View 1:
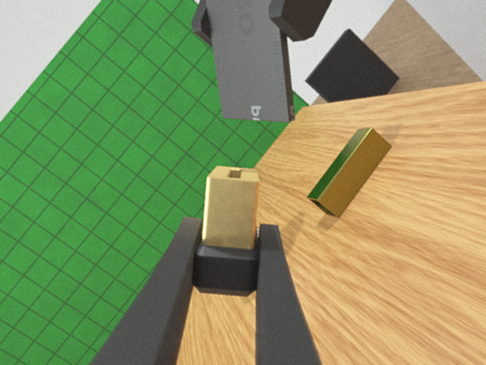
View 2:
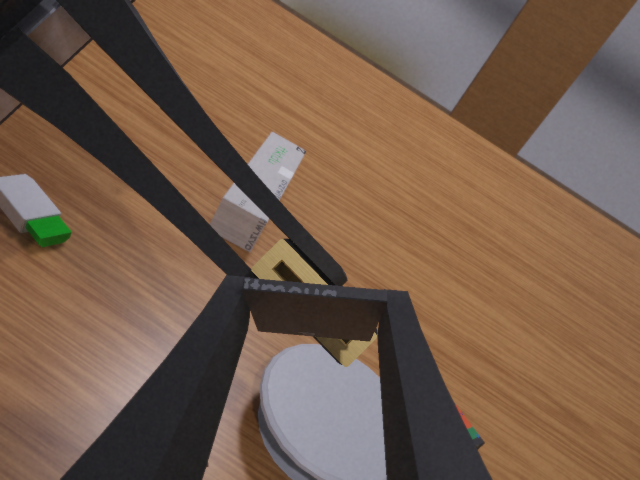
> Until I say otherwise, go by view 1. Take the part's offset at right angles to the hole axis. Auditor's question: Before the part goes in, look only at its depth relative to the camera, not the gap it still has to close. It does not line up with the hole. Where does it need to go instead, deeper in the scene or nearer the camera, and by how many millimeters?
Nearer the camera, 4.5 mm

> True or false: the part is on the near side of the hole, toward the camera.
False

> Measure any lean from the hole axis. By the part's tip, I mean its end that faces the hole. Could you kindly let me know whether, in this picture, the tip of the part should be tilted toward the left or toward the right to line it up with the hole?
The tip should be tilted toward the left.

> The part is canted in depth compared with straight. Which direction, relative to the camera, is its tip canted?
Away from the camera

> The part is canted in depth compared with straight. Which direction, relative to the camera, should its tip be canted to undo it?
Toward the camera

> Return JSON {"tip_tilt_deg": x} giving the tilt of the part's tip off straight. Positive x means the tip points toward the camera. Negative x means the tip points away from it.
{"tip_tilt_deg": -11}

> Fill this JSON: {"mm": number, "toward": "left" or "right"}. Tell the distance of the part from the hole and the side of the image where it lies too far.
{"mm": 3.9, "toward": "right"}

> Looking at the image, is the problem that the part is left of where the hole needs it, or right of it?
It's right of it.
